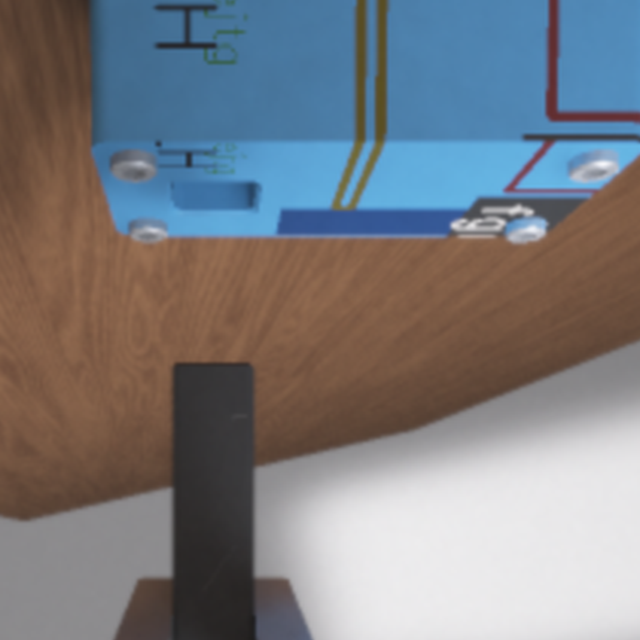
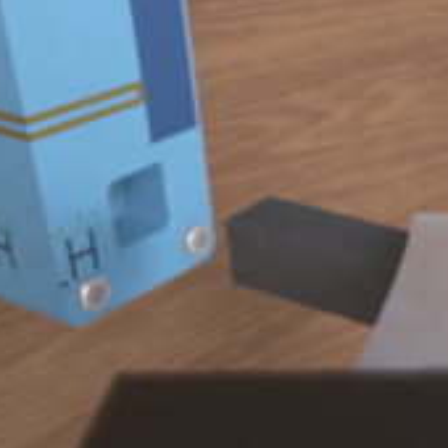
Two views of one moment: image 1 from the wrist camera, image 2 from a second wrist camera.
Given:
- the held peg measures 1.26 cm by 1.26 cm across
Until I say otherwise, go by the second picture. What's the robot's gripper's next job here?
It's lined up and straight, so guide it straight in.
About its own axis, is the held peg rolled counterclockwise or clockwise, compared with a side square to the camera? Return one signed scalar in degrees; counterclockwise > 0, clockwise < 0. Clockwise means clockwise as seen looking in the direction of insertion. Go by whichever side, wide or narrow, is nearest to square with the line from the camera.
32.4
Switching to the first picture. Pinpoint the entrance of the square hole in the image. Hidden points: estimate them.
x=213, y=199
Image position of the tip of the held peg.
x=213, y=368
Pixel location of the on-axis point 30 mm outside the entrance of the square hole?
x=213, y=394
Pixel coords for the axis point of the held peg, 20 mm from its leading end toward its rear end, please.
x=213, y=496
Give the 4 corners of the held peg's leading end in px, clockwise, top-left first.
x=175, y=362, x=250, y=362, x=247, y=375, x=178, y=375
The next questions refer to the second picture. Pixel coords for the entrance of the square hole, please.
x=142, y=206
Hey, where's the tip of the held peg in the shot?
x=251, y=238
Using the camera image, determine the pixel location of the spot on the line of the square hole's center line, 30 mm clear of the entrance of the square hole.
x=269, y=243
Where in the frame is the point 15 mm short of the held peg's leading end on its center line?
x=320, y=258
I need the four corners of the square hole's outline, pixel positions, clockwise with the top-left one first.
x=109, y=185, x=163, y=162, x=173, y=226, x=121, y=251
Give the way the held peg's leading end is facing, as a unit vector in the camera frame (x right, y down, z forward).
[-0.86, -0.24, 0.45]
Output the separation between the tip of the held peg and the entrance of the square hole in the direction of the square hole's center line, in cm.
2.6
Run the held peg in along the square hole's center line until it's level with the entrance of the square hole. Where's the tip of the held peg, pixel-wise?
x=142, y=207
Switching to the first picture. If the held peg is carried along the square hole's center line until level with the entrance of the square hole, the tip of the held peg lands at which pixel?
x=213, y=199
